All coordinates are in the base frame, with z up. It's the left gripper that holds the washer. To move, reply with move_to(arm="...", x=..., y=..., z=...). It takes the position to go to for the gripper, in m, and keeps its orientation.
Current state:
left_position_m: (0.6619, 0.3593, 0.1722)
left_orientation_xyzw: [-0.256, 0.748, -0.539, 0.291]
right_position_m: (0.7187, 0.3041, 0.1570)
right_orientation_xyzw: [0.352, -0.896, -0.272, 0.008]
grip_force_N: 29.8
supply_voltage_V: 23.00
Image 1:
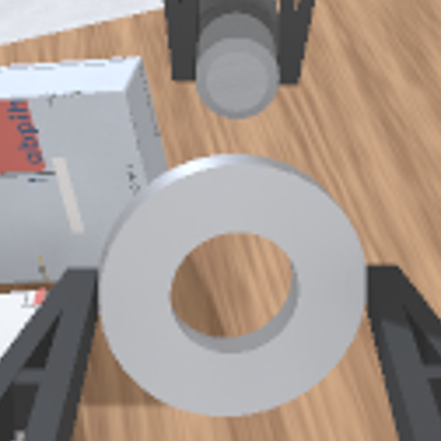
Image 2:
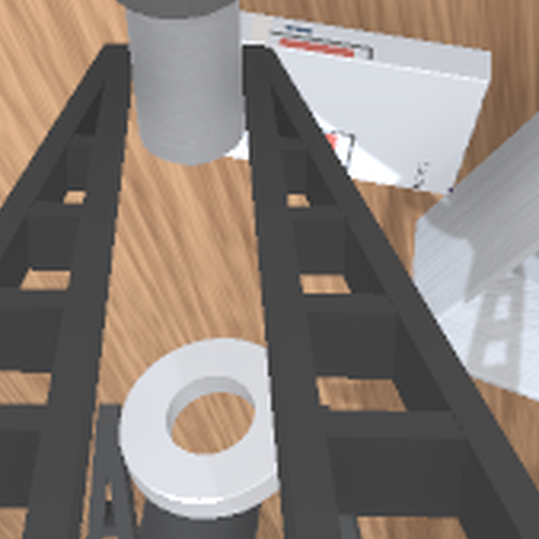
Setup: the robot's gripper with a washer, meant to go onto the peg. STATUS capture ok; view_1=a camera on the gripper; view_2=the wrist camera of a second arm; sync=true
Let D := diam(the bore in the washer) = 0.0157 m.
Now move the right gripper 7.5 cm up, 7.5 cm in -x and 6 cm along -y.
move_to(arm="right", x=0.6437, y=0.2441, z=0.2320)
